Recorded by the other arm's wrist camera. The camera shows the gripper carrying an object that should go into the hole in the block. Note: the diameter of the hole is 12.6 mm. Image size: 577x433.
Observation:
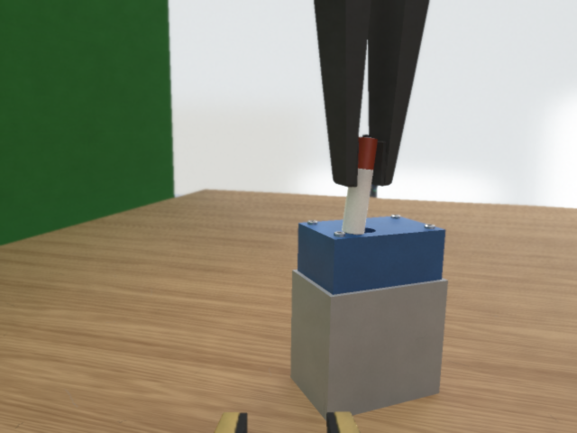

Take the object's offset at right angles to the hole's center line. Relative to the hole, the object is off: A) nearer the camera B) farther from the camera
A
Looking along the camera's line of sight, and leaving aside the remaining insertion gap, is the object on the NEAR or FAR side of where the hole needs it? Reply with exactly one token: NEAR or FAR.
NEAR
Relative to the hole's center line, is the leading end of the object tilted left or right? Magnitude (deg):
6° left
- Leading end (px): (352, 232)
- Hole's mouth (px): (362, 230)
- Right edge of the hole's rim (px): (375, 230)
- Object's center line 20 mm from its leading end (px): (358, 190)
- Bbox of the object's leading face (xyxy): [342, 230, 363, 235]
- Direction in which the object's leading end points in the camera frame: [-0.12, 0.98, 0.15]
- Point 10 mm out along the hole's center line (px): (363, 209)
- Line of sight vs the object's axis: 80°
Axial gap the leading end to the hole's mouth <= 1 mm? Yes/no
Yes
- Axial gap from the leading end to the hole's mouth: 0.7 mm
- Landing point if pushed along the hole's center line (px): (352, 234)
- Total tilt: 6°
